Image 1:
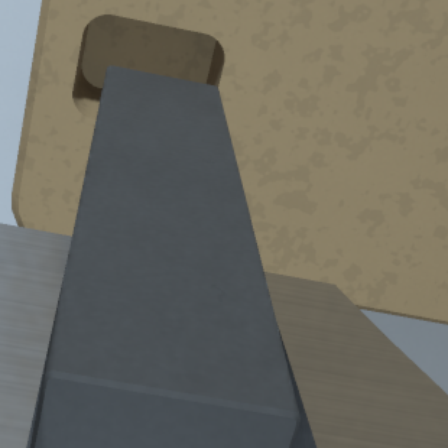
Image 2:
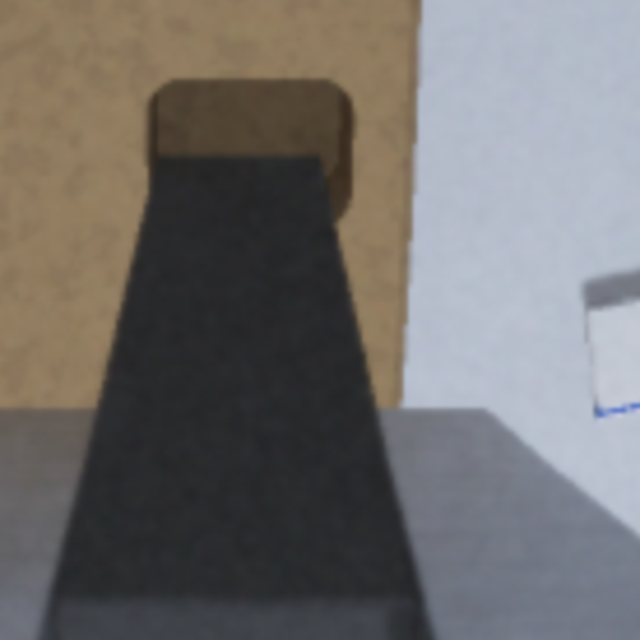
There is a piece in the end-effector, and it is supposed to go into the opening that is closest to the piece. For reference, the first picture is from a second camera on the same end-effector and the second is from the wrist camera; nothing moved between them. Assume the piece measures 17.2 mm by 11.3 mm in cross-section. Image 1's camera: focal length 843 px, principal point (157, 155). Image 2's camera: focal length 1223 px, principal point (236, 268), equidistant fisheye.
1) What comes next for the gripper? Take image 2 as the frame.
It's lined up and straight, so slide it straight in.
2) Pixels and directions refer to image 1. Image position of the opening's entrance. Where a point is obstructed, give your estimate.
(148, 77)
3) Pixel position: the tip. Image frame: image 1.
(156, 110)
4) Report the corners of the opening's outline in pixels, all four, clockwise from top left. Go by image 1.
(86, 9), (230, 38), (205, 140), (68, 114)
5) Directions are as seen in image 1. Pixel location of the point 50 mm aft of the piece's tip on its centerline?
(157, 269)
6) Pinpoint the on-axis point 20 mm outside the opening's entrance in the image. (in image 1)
(146, 112)
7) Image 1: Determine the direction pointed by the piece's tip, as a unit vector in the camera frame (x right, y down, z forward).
[0.00, -0.36, 0.93]
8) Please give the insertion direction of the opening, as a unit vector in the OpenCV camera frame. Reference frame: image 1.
[0.00, -0.36, 0.93]
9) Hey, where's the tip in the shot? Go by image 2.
(238, 205)
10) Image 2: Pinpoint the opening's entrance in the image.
(250, 155)
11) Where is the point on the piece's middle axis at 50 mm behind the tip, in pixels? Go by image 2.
(237, 433)
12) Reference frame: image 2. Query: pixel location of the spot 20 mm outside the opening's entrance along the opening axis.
(252, 206)
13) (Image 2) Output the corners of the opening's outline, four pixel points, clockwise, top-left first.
(145, 78), (355, 78), (350, 229), (148, 229)
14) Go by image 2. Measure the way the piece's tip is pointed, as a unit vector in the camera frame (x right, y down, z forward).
[0.00, -0.35, 0.94]
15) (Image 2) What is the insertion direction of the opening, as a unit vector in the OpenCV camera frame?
[0.00, -0.36, 0.93]
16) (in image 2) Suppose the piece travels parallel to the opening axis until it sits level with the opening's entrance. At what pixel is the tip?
(238, 157)
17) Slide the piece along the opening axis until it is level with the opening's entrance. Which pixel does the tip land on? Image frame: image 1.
(156, 77)
